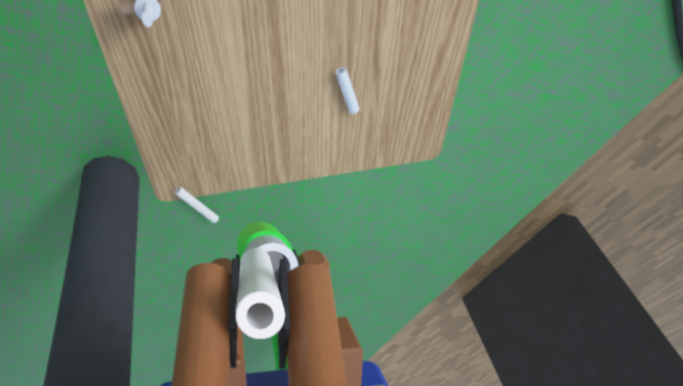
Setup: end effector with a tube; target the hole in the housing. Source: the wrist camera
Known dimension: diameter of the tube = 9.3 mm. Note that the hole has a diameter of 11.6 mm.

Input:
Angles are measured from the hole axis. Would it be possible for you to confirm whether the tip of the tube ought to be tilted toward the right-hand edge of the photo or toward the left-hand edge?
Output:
It ought to be tilted toward the left-hand edge.
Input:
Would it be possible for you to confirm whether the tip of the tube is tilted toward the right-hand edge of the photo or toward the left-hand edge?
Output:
It is tilted toward the right-hand edge.
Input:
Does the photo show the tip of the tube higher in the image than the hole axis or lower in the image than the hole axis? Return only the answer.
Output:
higher
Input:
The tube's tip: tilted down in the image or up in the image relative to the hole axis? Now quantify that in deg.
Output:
down, 1°
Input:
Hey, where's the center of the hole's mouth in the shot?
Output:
(272, 268)
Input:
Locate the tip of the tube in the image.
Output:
(255, 262)
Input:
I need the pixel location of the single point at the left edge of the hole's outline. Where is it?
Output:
(254, 268)
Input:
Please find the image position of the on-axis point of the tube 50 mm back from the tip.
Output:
(258, 302)
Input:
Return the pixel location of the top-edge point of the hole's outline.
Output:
(272, 250)
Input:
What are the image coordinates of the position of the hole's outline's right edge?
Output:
(290, 268)
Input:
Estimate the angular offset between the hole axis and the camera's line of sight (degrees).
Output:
13°
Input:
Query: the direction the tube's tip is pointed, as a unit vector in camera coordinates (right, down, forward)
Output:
[-0.01, -0.13, 0.99]
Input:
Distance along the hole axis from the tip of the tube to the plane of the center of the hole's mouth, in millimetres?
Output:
Unclear when looking along the axis: probably 0 to 8 mm. A look from the side would settle it.
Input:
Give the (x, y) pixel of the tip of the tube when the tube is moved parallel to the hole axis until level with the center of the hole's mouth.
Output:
(255, 261)
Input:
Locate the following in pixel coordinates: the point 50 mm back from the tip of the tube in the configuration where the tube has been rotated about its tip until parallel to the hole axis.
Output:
(272, 305)
